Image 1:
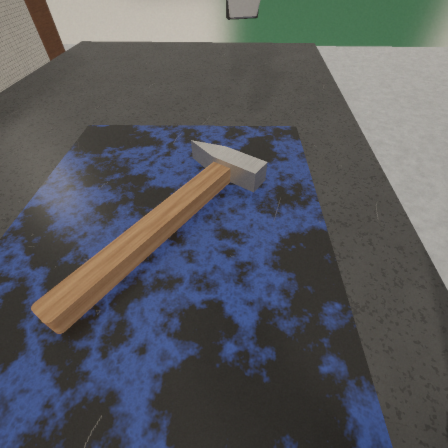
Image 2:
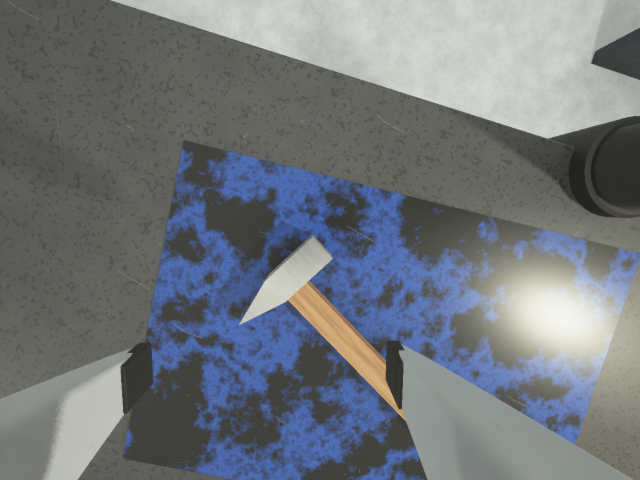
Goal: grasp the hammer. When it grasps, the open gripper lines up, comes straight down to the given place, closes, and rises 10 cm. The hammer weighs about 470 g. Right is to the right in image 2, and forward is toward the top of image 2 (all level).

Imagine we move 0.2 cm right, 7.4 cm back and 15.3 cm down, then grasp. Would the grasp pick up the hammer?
No.

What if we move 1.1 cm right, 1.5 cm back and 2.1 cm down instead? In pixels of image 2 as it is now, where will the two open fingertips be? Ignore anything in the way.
[194, 369] and [395, 367]

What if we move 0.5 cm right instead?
[164, 362] and [397, 360]

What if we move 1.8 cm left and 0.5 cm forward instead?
[110, 352] and [346, 349]

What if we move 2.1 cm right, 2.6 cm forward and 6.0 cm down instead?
[229, 276] and [397, 275]
